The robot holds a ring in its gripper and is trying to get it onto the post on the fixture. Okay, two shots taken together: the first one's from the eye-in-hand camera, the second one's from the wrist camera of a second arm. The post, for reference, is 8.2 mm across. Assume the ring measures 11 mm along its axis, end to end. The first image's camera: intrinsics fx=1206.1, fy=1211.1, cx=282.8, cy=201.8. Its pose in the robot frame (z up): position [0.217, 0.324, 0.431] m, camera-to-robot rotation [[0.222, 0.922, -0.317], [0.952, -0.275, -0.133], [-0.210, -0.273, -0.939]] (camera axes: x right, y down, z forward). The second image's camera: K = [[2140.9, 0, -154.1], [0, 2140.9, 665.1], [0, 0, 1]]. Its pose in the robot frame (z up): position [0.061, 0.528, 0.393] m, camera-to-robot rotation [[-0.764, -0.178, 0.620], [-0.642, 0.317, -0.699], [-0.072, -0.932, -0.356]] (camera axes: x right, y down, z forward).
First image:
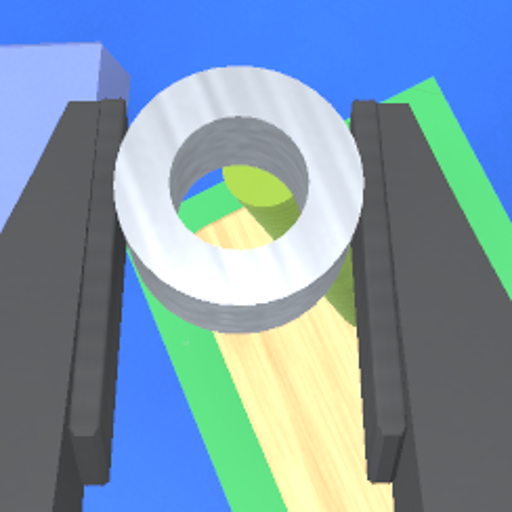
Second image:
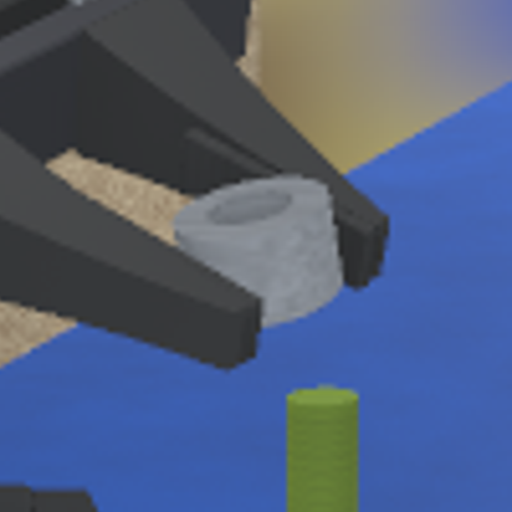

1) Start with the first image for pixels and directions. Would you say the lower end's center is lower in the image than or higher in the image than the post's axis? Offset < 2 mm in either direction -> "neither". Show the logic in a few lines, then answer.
Lower end at (239, 224), post at (265, 163)
Gap along the axis ≈ 10.6 mm
Pushed straight on, it lands at (268, 255)
Its miss has a component of 92.3 px down in the image
Scale that way ≈ 10.76 px/mm
Offset = 92.3 / 10.76 = 8.6 mm
Answer: lower
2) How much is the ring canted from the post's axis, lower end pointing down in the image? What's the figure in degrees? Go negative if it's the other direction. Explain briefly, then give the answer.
Lower end at (239, 224)
10 mm back along its center line: (239, 187)
If it were straight, that would be at (205, 189)
The difference has a component of 1.3 px up in the image
At about 13.24 px/mm, that's 1.3 / 13.24 = 0.1 mm
Its upper end leans asin(0.1 / 10) = 1° that way, so its lower end points down in the image
Answer: 1
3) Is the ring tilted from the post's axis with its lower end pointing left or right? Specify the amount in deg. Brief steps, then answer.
Lower end at (239, 224)
10 mm back along its center line: (239, 187)
If it were straight, that would be at (205, 189)
The difference has a component of 32.6 px right
At about 13.35 px/mm, that's 32.6 / 13.35 = 2.4 mm
Its upper end leans asin(2.4 / 10) = 14° that way, so its lower end points left
Answer: 14° left
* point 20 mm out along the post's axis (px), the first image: (206, 82)
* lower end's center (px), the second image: (265, 297)
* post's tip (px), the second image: (322, 396)
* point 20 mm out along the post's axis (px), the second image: (323, 223)
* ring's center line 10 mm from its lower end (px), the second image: (251, 217)
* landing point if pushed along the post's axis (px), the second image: (265, 385)
